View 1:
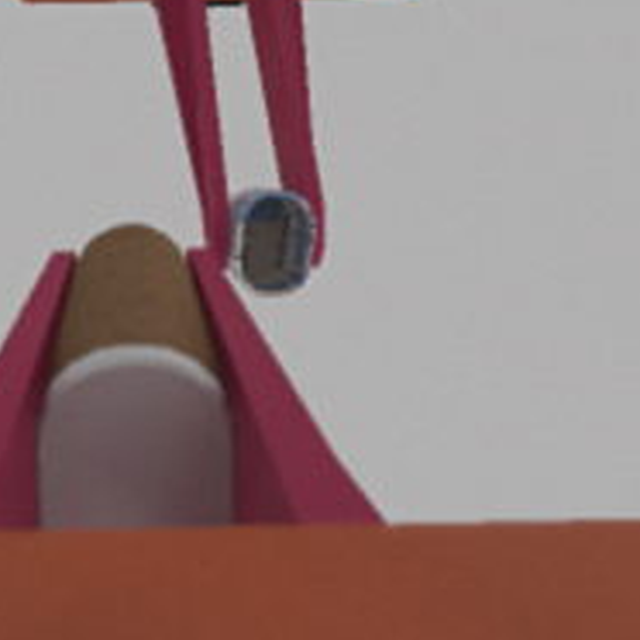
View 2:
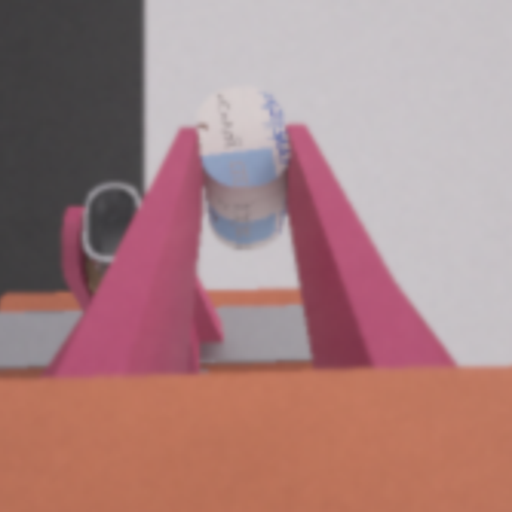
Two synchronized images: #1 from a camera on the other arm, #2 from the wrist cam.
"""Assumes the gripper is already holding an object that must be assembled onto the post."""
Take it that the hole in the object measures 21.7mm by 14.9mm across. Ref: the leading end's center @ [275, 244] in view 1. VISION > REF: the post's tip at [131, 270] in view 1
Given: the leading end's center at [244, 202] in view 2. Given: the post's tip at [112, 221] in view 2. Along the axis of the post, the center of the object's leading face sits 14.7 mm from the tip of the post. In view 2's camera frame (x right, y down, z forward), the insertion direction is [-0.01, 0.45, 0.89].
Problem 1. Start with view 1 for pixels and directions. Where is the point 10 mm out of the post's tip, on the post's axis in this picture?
[131, 259]

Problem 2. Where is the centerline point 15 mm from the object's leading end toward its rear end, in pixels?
[263, 239]

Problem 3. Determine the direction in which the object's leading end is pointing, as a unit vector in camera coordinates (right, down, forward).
[0.01, 0.12, -0.99]

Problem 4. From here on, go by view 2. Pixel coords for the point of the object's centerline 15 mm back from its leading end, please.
[243, 168]

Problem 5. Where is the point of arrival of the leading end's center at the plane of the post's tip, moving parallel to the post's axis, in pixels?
[244, 224]

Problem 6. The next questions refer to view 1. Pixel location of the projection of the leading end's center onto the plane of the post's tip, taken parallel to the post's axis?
[286, 259]

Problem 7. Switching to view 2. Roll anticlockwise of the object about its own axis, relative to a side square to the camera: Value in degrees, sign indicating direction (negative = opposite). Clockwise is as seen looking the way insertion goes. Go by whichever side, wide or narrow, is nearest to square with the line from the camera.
6

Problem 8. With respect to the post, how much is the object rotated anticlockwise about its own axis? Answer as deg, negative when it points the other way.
6

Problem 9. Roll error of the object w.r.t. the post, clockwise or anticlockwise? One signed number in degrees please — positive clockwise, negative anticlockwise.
-6

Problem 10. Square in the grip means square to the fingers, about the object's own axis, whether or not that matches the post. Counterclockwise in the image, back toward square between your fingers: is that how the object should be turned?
No

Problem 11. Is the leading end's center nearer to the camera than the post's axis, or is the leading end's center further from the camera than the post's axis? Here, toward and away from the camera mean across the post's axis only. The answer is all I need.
Nearer

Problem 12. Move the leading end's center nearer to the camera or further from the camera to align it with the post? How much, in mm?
7.6 mm further

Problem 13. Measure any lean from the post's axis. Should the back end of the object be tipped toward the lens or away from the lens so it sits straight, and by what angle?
Toward the lens, 7°
